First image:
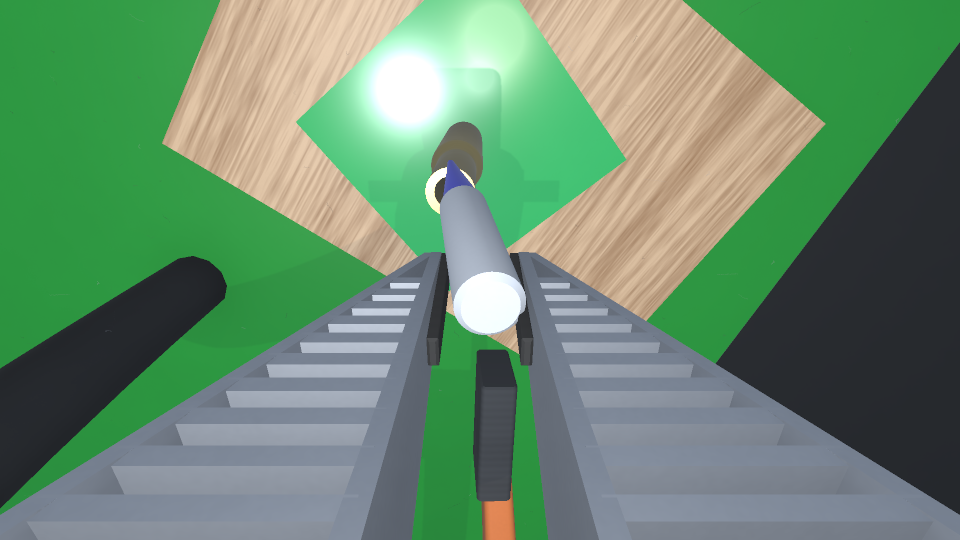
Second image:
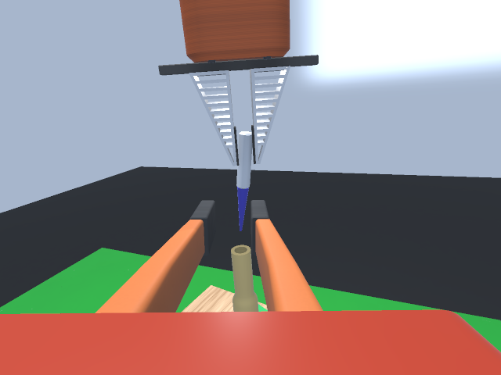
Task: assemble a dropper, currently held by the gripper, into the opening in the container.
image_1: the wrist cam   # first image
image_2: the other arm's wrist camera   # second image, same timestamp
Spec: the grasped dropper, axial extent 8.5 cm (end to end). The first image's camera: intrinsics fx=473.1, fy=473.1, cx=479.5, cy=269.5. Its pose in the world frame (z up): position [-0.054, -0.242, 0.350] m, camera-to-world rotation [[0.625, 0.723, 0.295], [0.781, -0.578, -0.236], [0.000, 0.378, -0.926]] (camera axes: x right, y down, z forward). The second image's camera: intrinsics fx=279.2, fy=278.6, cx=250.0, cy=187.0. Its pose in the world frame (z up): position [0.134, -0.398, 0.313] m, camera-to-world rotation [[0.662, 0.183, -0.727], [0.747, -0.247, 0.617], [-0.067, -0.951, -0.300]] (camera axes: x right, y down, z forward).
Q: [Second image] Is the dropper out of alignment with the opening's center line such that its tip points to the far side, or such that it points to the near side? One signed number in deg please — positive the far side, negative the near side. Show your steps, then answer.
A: If it were straight, the dropper would be seen about 64° from end-on
It's seen about 59° from end-on
Its back end leans 64 - 59 = 5° to the near side, so its tip points to the far side
Final answer: 5
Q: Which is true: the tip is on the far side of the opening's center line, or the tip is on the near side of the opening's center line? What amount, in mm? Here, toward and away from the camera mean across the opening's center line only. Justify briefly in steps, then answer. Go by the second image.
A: The second image: tip at (240, 230), opening at (240, 250)
The first image: tip at (450, 162), opening at (450, 192)
Let g be the gap along the axis, d the offset away from the second image's camera, and s the offset to the right in the second image
s ≈ 1.4 mm
In the second image it looks 16.3 mm out along the axis: 0.87 g + 0.5 d = 16.3
In the first image it looks -8.6 mm out along the axis: 0.23 g - 0.93 d - 0.28 s = -8.6
Solving: g = 12.0 mm, d = 11.8 mm
Final answer: far side, 11.8 mm
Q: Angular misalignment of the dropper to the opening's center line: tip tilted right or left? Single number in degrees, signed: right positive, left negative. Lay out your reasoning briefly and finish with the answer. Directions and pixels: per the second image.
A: Tip at (240, 230)
50 mm back along its center line: (243, 176)
If it were straight, that would be at (235, 175)
The difference has a component of 7.5 px right
At about 1.24 px/mm, that's 7.5 / 1.24 = 6.0 mm
Its back end leans asin(6.0 / 50) = 7° that way, so its tip points left
Final answer: -7
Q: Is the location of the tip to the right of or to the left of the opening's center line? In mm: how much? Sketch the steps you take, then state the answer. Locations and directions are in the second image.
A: Tip at (240, 230), opening at (240, 250)
Gap along the axis ≈ 12.1 mm
Pushed straight in, it lands at (241, 243)
Its miss has a component of 1.6 px right
Scale that way ≈ 1.16 px/mm
Offset = 1.6 / 1.16 = 1.4 mm
Final answer: right, 1.4 mm
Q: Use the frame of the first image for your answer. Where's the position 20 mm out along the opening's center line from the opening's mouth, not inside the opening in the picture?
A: (446, 207)
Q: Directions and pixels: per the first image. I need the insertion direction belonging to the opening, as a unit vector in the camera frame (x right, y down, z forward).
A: [0.00, -0.38, 0.93]
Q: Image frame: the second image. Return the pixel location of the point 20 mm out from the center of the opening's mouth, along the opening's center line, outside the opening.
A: (238, 228)
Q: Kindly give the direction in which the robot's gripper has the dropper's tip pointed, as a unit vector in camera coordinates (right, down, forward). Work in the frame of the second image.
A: [-0.06, 0.93, 0.37]
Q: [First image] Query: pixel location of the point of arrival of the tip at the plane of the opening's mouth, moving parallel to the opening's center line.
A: (452, 156)
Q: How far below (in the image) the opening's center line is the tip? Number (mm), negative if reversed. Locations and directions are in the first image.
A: -11.8
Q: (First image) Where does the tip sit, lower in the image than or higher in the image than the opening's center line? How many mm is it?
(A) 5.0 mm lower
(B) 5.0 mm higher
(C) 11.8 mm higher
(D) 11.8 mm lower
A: C
